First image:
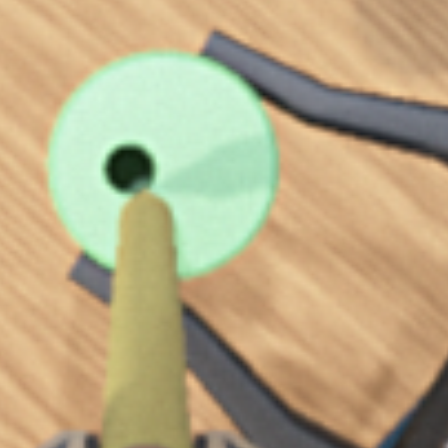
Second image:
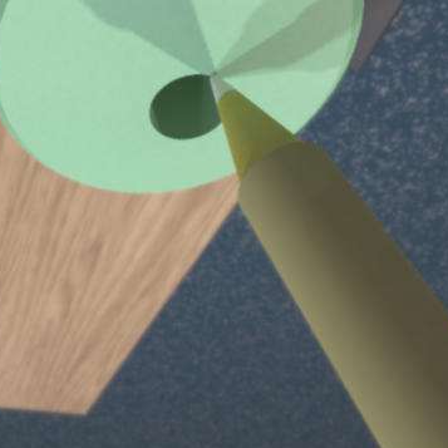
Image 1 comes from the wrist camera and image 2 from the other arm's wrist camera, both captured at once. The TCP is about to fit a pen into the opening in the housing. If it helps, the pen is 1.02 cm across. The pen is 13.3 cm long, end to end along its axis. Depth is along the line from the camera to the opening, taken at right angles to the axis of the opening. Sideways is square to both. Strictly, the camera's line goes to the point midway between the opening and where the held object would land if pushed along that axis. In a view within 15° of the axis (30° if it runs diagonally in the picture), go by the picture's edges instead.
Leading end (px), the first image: (146, 190)
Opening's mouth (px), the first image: (129, 169)
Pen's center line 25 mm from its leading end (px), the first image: (146, 226)
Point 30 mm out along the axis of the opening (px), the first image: (129, 169)
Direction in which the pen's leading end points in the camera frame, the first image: [0.00, -0.27, 0.96]
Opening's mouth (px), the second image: (189, 108)
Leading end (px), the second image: (213, 78)
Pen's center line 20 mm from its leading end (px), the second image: (279, 176)
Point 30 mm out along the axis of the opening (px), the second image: (218, 290)
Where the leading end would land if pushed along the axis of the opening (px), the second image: (213, 77)
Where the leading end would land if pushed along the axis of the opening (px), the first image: (146, 190)

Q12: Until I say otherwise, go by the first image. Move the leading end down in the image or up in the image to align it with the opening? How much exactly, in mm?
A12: 4 mm up

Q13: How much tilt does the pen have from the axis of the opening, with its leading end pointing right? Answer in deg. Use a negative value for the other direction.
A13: 1

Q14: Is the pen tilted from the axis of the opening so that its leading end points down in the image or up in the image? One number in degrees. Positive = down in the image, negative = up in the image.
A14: -14

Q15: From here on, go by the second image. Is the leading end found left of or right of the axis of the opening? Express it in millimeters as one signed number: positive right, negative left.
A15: 4

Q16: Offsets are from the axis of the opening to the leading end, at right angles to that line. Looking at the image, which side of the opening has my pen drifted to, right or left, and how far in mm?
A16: Right, 4 mm
